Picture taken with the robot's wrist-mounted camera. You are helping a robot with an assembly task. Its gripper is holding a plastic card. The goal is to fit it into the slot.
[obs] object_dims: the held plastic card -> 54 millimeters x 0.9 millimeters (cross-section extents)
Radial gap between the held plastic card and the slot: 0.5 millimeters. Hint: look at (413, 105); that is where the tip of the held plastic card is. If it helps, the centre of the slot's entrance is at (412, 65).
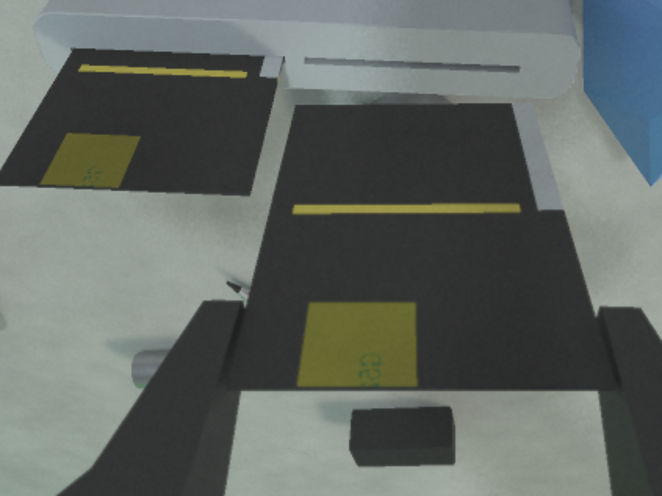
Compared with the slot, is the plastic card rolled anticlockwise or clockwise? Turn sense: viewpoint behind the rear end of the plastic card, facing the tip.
anticlockwise
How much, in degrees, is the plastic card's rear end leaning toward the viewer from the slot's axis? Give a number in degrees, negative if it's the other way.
+9
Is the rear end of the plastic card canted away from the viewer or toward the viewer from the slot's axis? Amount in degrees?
toward, 9°
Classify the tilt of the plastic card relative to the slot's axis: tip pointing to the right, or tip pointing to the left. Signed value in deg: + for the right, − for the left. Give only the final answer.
-1
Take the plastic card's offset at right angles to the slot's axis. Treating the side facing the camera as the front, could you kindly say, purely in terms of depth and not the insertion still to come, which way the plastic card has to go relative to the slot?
Toward the back
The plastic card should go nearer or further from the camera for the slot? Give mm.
Further, 5.0 mm.
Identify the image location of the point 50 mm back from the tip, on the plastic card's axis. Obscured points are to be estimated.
(416, 235)
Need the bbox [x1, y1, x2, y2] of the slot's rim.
[305, 57, 518, 72]
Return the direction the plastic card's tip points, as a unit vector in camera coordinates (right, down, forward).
[0.01, -0.62, 0.78]
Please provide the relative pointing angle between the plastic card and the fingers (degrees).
9°
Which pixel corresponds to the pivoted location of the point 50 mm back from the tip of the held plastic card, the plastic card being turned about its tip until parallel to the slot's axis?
(409, 266)
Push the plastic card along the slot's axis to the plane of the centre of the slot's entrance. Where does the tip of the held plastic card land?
(415, 47)
